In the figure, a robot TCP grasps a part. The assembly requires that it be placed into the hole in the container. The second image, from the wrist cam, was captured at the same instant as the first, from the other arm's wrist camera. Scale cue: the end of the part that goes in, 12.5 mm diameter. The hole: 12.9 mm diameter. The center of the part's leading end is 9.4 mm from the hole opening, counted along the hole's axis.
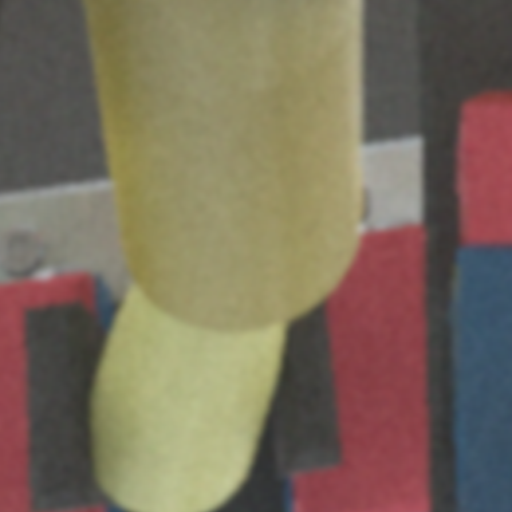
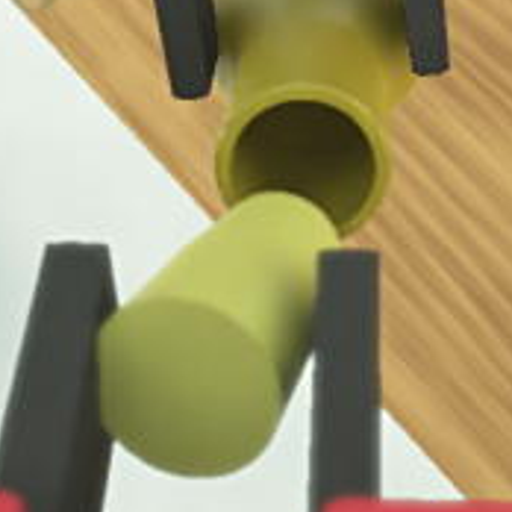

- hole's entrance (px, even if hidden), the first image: (242, 222)
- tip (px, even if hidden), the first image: (223, 258)
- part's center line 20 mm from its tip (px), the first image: (175, 413)
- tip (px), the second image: (280, 250)
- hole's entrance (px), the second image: (303, 169)
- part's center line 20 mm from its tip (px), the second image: (196, 371)
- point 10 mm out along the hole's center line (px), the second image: (298, 213)
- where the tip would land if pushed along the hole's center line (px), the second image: (285, 205)
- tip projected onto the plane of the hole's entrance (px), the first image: (216, 178)
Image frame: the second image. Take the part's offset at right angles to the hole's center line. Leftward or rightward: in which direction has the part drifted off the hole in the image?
Leftward
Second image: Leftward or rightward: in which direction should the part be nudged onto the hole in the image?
Rightward
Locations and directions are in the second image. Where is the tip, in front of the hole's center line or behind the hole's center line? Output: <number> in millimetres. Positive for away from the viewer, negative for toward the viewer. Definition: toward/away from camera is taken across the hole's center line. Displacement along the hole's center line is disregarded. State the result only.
+3.6
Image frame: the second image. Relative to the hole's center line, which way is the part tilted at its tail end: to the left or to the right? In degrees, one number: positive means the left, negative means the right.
+13
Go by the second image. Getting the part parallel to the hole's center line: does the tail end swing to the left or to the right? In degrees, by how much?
right, 13°
